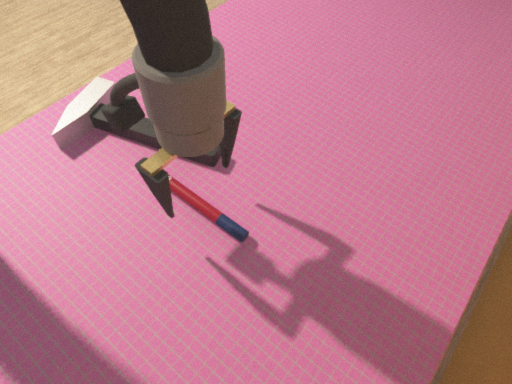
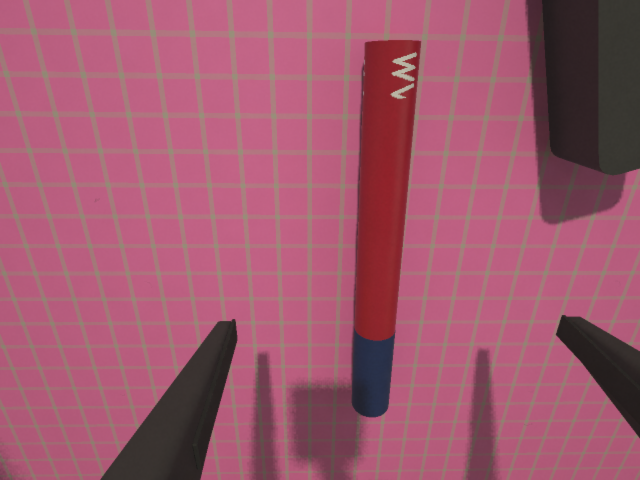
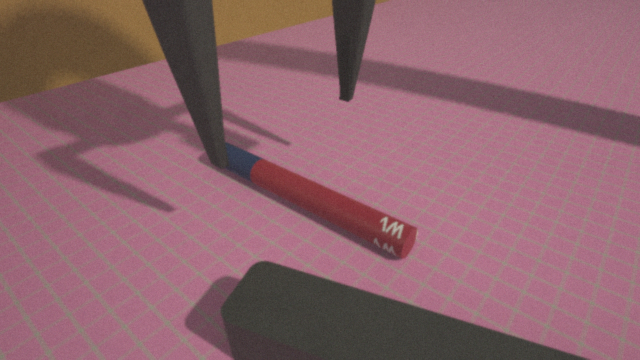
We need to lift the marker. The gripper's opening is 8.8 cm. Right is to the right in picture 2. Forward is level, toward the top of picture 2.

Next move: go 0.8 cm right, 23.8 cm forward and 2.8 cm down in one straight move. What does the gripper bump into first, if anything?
The hammer
